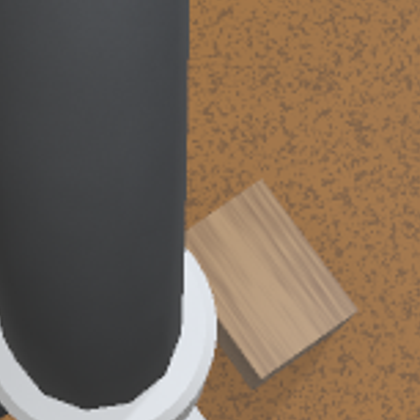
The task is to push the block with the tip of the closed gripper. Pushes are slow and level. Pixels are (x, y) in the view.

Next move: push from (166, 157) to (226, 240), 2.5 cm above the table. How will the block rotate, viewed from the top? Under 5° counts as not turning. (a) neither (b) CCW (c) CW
a
